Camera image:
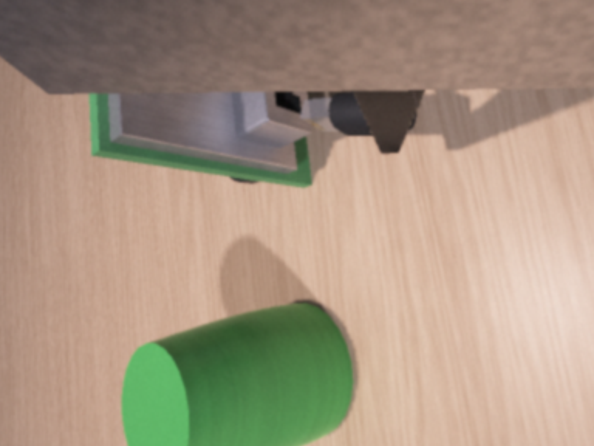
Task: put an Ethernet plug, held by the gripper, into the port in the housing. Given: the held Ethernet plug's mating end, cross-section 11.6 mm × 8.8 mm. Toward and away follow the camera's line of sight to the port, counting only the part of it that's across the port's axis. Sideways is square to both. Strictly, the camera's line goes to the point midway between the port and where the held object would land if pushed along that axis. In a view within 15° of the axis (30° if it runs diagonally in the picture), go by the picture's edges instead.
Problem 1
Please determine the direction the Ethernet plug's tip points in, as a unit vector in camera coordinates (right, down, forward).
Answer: [-0.81, -0.12, 0.57]
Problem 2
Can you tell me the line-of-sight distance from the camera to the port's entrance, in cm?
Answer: 17.4 cm
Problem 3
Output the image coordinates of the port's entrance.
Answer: [288, 101]
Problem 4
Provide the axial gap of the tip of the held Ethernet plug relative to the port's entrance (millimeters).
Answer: 8.9
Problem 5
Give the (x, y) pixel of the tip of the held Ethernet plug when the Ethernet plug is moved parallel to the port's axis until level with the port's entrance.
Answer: [296, 124]
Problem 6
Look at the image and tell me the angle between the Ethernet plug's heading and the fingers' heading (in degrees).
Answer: 59
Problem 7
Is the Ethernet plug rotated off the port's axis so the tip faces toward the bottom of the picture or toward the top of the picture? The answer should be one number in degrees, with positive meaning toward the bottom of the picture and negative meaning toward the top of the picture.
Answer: -16
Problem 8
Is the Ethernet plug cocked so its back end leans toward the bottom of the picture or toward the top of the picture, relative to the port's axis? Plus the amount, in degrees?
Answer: 16° down
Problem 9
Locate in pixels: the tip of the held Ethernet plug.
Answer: [312, 116]
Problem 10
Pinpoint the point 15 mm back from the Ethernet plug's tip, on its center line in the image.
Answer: [344, 115]
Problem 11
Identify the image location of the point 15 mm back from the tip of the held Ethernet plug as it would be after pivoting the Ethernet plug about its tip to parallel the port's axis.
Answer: [343, 100]
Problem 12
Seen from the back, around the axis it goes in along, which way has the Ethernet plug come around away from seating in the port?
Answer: Clockwise
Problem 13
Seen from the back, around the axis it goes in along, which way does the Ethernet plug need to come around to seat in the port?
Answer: Counterclockwise
